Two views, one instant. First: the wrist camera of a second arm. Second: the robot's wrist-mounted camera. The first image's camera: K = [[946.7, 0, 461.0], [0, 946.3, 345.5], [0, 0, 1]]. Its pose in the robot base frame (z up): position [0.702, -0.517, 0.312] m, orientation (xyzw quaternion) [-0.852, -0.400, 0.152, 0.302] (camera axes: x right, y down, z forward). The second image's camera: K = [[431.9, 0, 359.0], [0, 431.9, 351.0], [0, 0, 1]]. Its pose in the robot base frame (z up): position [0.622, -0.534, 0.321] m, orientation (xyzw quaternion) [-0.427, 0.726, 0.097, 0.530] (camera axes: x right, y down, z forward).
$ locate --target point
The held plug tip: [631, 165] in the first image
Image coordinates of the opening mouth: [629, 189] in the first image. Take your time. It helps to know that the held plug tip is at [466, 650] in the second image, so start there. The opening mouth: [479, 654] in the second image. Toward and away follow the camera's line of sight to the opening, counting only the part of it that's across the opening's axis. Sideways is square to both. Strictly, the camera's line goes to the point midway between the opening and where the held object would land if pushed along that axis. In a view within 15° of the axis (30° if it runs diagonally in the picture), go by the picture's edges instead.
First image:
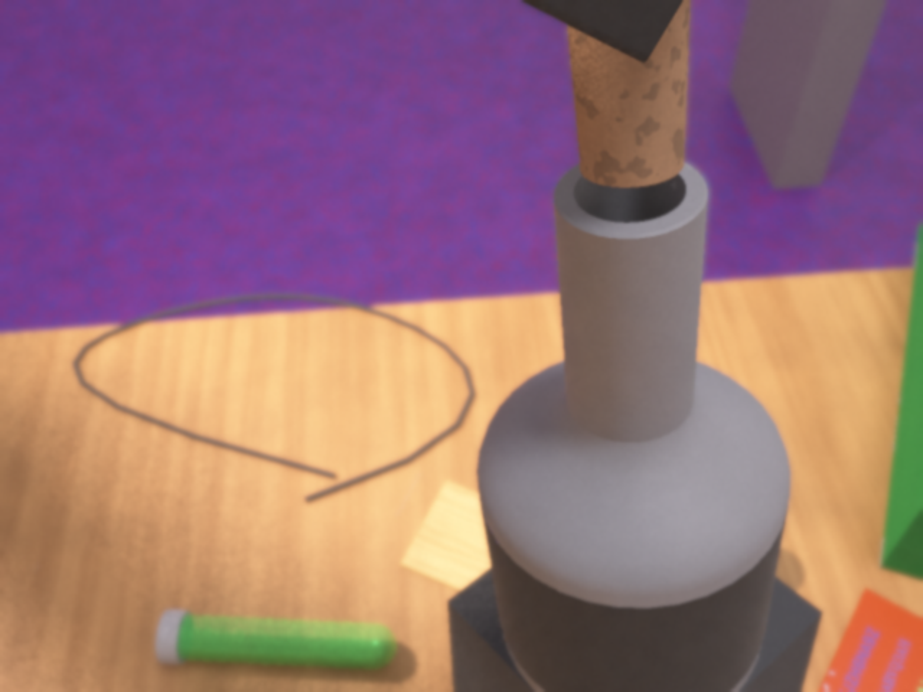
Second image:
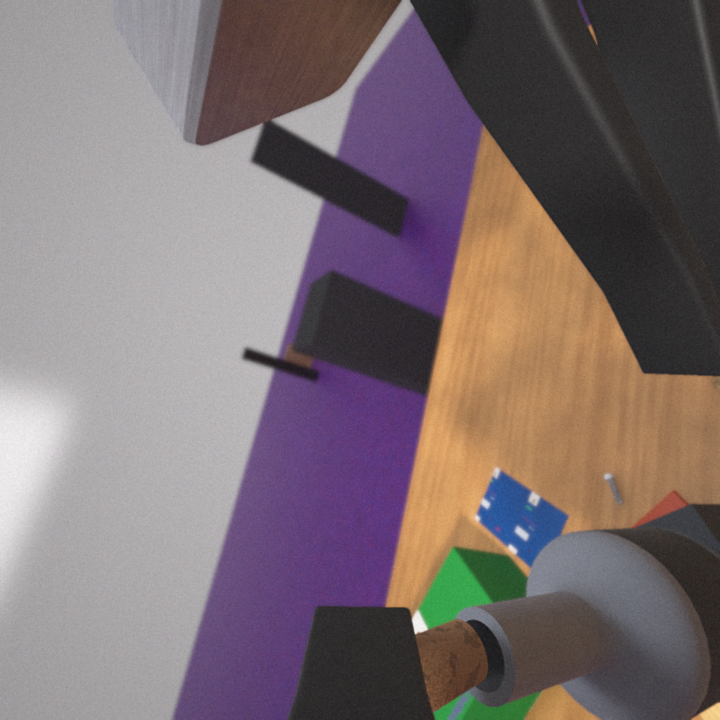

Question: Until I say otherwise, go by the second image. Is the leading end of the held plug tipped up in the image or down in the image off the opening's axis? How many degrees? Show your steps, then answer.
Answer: Leading end at [466, 650]
10 mm back along its center line: [436, 665]
If it were straight, that would be at [436, 657]
The difference has a component of 7.2 px down in the image
At about 5.3 px/mm, that's 7.2 / 5.3 = 1.4 mm
Its back end leans asin(1.4 / 10) = 8° that way, so its leading end points up in the image
So: 8° up

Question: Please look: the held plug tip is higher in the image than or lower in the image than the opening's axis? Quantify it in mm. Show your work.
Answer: Leading end at [466, 650], opening at [479, 654]
Gap along the axis ≈ 5.2 mm
Pushed straight in, it lands at [480, 646]
Its miss has a component of 7.7 px up in the image
Scale that way ≈ 4.92 px/mm
Offset = 7.7 / 4.92 = 1.6 mm
So: 1.6 mm higher
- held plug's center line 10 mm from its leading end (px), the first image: [629, 91]
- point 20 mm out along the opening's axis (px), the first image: [629, 53]
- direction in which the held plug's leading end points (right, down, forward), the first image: [0.12, 0.83, 0.55]
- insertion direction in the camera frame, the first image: [0.12, 0.72, 0.68]
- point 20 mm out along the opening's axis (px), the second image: [419, 670]
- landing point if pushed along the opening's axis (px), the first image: [631, 197]
